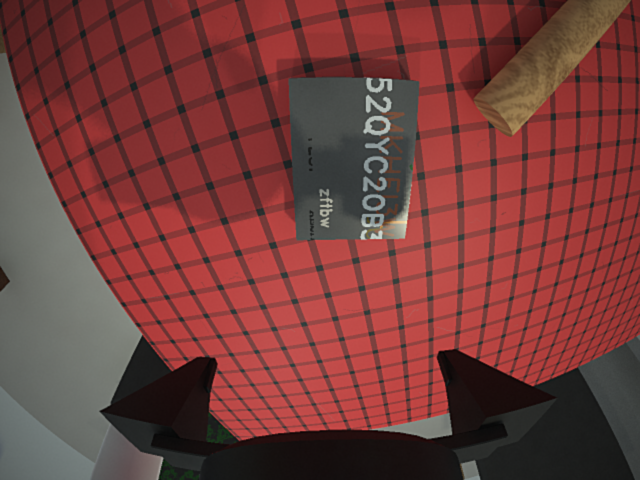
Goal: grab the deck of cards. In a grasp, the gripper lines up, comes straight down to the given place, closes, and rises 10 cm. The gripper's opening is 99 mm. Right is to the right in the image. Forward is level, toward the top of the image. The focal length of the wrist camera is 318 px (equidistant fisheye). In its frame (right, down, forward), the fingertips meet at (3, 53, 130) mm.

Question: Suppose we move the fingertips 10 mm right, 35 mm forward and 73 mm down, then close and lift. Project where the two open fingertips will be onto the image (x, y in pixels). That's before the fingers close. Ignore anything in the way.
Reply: (254, 217) and (429, 212)

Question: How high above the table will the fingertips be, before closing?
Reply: 7 mm

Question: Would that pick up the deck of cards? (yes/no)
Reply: yes
